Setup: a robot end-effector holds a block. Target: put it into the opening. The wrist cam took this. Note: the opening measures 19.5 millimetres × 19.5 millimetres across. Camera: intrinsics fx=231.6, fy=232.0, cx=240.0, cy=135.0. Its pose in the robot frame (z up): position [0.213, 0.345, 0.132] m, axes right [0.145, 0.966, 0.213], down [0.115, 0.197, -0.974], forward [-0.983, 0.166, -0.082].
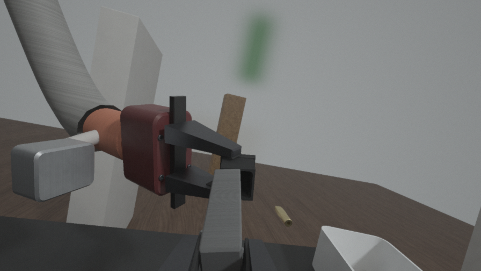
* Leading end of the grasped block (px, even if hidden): (227, 179)
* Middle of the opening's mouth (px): (237, 184)
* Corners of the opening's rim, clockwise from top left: (222, 169), (253, 171), (250, 198), (221, 197)
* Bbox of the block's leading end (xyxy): [215, 169, 239, 189]
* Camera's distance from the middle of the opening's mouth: 15.4 cm
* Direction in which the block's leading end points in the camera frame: [-0.01, -0.33, 0.94]
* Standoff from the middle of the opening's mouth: 0.8 mm
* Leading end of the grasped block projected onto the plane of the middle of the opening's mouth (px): (227, 179)

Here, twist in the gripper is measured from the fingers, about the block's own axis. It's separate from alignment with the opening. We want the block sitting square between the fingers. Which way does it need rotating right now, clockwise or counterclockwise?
It needs rotating clockwise, by 7°.

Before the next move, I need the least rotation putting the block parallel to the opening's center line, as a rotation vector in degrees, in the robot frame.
[-1, -5, -1]

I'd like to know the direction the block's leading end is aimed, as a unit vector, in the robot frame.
[-0.97, 0.08, 0.24]

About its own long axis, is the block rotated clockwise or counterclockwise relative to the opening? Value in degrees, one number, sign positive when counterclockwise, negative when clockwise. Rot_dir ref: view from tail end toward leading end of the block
+6

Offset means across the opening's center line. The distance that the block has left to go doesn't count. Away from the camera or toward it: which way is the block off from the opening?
toward

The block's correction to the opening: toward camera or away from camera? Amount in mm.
Away from camera, 3.5 mm.

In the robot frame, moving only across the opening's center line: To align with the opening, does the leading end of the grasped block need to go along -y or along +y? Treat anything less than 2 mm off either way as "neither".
+y

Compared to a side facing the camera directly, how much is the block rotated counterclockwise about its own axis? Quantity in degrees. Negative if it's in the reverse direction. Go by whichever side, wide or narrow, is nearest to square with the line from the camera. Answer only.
+7

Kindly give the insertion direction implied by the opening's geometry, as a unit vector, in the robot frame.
[-0.98, 0.10, 0.17]

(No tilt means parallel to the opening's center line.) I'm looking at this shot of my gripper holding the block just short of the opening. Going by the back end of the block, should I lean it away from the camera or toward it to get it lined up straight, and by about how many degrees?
Toward the camera, 5°

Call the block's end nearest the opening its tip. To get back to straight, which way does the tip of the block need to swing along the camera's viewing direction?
Away from the camera
